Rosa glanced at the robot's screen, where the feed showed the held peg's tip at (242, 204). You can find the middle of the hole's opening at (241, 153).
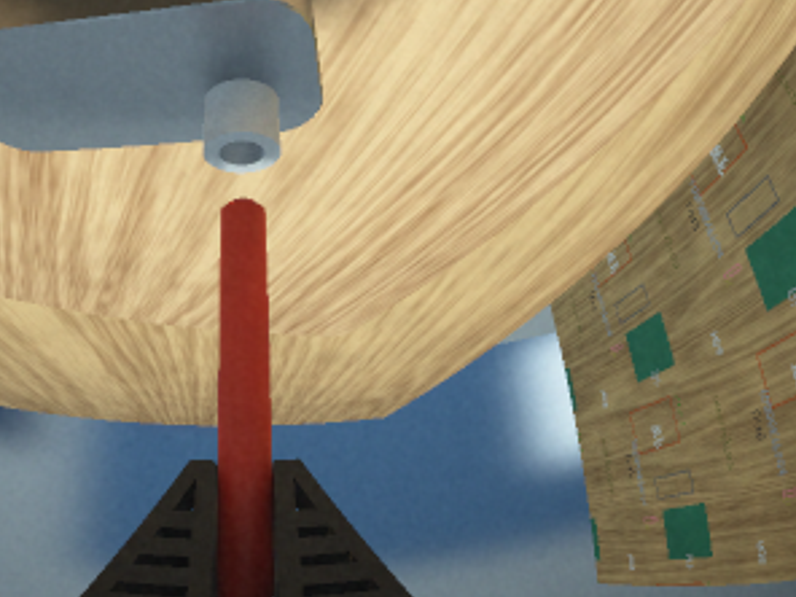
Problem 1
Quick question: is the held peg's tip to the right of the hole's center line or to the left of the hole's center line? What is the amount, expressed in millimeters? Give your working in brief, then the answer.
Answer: Leading end at (242, 204), hole at (241, 153)
Gap along the axis ≈ 12.0 mm
Pushed straight in, it lands at (242, 142)
Its miss has a component of 0.5 px right
Scale that way ≈ 5.82 px/mm
Offset = 0.5 / 5.82 = 0.1 mm
=> Right, 0.1 mm
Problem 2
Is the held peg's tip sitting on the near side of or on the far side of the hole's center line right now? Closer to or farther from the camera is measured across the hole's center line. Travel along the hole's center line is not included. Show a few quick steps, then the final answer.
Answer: Leading end at (242, 204), hole at (241, 153)
Gap along the axis ≈ 12.0 mm
Pushed straight in, it lands at (242, 142)
Its miss has a component of 10.8 px to the near side
Scale that way ≈ 3.1 px/mm
Offset = 10.8 / 3.1 = 3.5 mm
=> Near side
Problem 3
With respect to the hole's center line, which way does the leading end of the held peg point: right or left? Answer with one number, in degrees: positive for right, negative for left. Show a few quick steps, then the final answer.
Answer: Leading end at (242, 204)
50 mm back along its center line: (245, 528)
If it were straight, that would be at (245, 528)
The difference has a component of 0.0 px left
At about 8.0 px/mm, that's 0.0 / 8.0 = 0.0 mm
Its back end leans asin(0.0 / 50) = 0° that way
=> 0
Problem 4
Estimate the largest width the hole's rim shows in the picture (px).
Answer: 46 px
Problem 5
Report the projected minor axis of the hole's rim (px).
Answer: 24 px
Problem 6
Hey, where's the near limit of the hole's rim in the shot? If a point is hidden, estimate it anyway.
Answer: (241, 140)
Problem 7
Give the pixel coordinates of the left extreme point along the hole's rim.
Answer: (218, 153)
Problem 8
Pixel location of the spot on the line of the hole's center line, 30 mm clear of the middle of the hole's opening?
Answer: (243, 318)
